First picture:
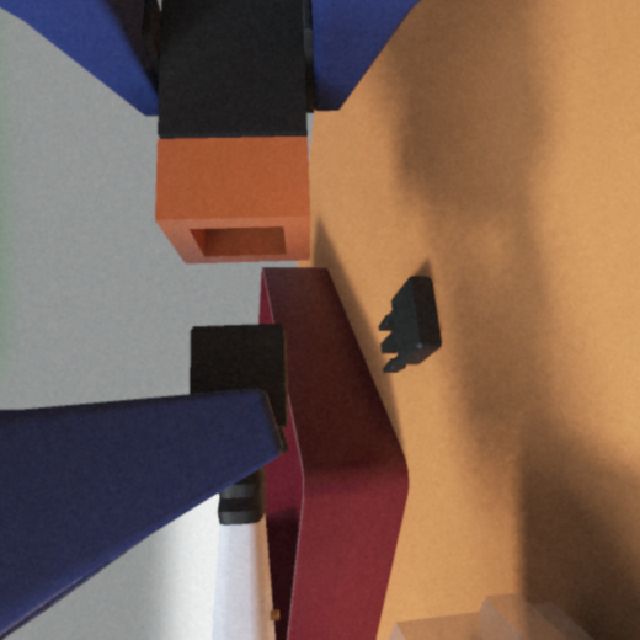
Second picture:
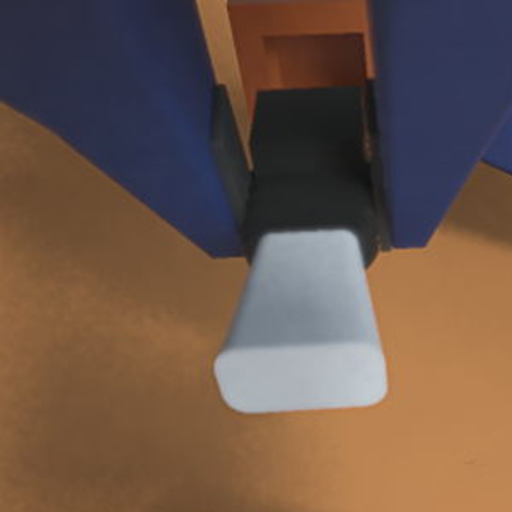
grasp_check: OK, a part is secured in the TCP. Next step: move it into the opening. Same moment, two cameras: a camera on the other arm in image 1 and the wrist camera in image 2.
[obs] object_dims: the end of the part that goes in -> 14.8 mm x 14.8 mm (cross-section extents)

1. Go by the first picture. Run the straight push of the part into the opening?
Yes. It's lined up and straight, so guide it straight in.
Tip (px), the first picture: (242, 332)
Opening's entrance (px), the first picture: (241, 242)
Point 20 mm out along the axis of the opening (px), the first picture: (242, 354)
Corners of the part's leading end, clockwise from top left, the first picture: (193, 326), (281, 323), (284, 337), (207, 340)
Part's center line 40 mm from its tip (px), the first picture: (243, 586)
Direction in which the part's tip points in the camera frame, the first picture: [-0.04, -0.97, 0.24]
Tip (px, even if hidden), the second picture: (317, 135)
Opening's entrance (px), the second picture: (320, 85)
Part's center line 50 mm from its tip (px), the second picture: (303, 360)
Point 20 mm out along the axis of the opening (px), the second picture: (316, 148)
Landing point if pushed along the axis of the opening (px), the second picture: (320, 85)
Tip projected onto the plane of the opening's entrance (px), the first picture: (241, 242)
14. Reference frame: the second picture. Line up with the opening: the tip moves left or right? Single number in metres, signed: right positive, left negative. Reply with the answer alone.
0.000
